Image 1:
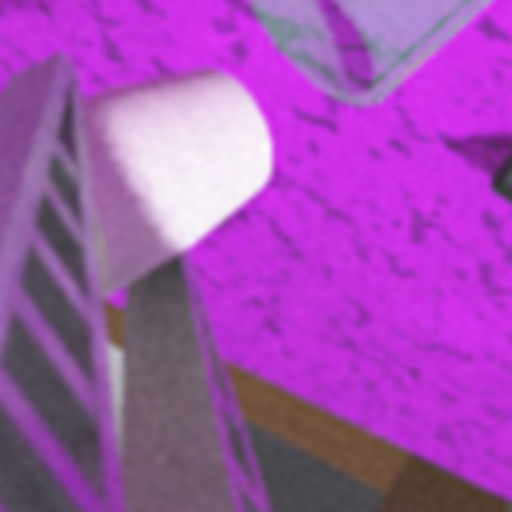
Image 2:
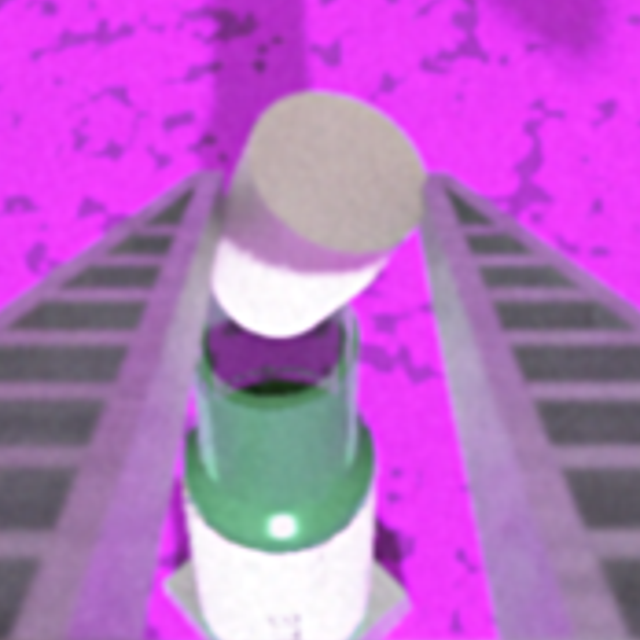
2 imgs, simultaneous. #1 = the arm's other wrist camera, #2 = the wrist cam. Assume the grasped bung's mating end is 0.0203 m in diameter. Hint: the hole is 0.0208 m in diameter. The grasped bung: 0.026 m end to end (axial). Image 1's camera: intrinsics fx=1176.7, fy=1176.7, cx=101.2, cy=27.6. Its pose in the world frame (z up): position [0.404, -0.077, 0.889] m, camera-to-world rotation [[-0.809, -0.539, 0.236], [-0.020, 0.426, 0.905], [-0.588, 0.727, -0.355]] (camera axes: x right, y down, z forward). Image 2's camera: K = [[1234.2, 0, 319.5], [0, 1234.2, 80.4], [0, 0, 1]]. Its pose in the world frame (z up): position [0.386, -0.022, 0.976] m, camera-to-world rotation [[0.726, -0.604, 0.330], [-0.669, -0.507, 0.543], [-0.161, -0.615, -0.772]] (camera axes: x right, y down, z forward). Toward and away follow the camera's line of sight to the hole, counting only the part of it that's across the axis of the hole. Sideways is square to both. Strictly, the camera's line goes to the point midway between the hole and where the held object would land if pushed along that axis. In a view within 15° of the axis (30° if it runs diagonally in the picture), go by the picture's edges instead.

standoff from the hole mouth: 19.4 mm
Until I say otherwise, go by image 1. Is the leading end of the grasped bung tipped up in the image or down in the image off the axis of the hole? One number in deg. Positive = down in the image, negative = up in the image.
13
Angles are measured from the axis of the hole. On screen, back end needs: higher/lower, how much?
Lower, 13°
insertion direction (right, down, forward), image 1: [0.75, -0.59, 0.30]
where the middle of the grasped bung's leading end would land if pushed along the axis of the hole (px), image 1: [335, 34]
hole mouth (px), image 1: [312, 30]
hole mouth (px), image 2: [273, 334]
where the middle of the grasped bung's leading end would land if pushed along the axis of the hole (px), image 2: [275, 363]
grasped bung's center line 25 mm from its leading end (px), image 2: [338, 172]
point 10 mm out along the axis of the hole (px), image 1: [257, 77]
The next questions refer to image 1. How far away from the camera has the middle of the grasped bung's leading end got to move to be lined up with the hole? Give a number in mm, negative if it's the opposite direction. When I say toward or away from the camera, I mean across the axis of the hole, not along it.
4.4
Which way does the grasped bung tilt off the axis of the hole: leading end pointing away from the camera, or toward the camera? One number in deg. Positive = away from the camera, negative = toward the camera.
17
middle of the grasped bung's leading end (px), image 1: [223, 130]
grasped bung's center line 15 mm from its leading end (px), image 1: [124, 177]
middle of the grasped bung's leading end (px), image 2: [271, 276]
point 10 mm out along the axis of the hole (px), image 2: [271, 291]
